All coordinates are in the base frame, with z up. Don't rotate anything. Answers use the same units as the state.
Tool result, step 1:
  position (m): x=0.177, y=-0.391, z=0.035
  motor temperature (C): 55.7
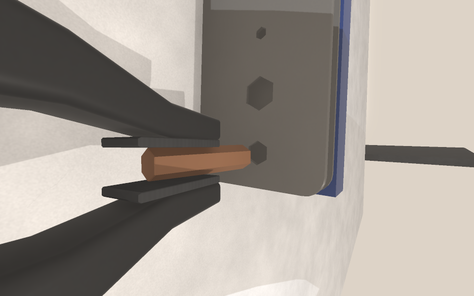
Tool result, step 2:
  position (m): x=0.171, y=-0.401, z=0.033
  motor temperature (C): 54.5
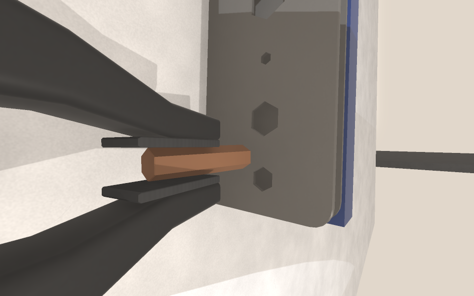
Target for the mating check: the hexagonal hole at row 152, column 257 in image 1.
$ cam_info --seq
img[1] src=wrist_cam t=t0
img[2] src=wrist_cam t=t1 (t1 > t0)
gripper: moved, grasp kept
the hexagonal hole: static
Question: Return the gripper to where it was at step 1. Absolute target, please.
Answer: x=0.177, y=-0.391, z=0.035
